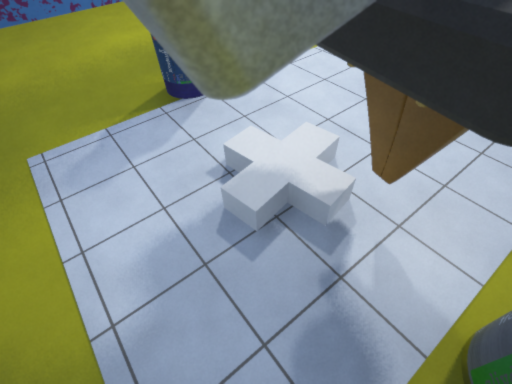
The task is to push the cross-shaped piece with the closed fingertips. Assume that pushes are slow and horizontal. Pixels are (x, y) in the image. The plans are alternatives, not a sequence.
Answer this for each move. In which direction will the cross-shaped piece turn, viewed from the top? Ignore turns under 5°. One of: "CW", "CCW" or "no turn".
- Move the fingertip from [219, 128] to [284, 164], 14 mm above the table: no turn
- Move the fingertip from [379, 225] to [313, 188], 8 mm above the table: no turn
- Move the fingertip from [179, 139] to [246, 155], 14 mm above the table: no turn
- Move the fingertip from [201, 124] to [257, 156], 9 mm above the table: no turn
